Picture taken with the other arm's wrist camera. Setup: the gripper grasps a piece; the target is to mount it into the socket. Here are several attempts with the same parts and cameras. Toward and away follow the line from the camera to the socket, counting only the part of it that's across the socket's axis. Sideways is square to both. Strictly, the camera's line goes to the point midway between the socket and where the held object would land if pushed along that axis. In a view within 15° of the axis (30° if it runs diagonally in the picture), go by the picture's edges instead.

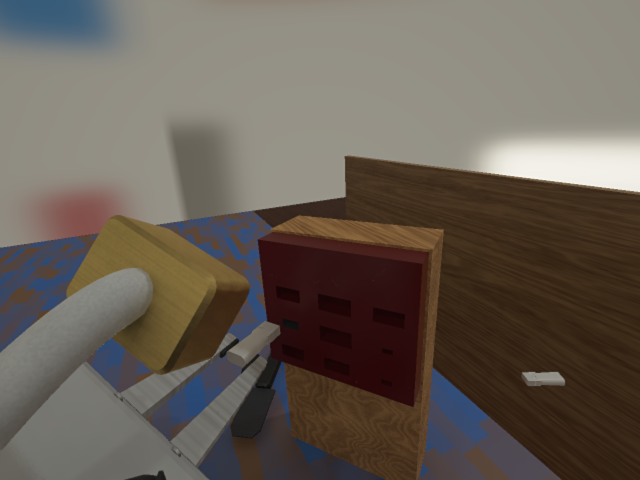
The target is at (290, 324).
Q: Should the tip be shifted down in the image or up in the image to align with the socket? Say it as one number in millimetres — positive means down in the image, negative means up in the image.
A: 7

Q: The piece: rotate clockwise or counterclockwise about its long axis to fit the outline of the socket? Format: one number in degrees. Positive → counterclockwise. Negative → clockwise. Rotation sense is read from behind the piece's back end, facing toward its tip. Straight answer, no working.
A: 1

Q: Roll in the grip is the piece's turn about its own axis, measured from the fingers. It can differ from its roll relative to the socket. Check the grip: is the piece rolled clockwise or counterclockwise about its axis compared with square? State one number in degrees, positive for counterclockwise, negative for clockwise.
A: 23

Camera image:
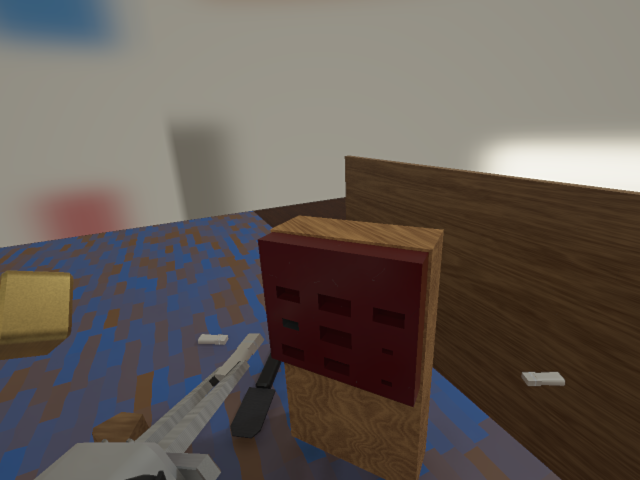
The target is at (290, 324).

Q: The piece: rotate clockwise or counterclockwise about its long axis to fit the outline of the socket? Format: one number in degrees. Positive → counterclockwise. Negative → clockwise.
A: -22

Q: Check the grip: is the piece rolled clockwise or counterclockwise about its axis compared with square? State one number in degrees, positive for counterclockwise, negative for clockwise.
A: -9

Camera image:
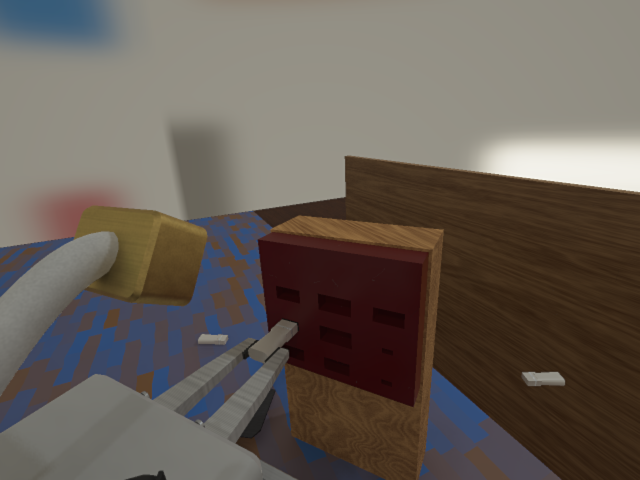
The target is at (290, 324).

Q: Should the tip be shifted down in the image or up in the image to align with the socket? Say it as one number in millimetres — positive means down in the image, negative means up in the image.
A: 0

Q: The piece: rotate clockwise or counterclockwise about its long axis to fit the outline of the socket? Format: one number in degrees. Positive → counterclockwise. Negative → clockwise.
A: 0

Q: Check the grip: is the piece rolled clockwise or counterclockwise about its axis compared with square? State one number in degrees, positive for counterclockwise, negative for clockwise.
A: 0

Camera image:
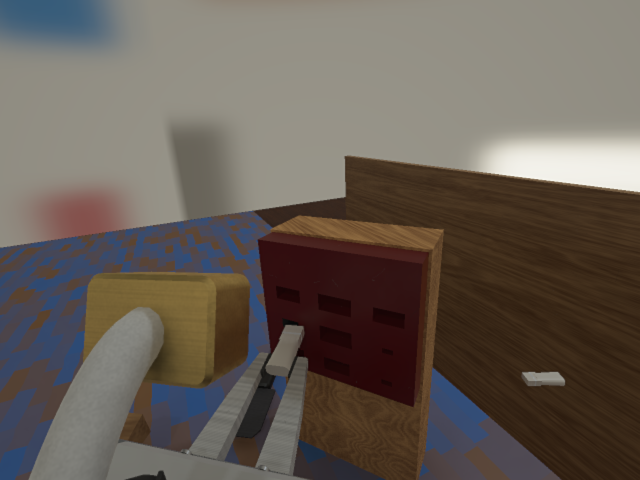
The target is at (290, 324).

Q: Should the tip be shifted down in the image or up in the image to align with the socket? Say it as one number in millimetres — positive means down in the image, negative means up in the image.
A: -4

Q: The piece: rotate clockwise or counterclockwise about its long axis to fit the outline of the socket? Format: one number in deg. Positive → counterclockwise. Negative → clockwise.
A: 0

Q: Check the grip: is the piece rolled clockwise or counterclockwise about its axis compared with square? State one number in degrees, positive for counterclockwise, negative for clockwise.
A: 0
